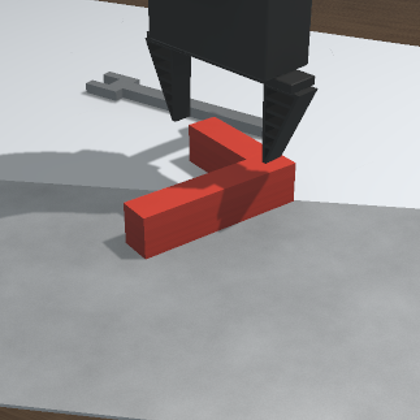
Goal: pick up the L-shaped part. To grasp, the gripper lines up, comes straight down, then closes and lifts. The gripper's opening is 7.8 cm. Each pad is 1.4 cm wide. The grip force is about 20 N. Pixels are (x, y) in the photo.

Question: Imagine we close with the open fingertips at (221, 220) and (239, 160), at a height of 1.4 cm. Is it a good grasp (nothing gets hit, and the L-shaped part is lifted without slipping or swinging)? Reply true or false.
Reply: false
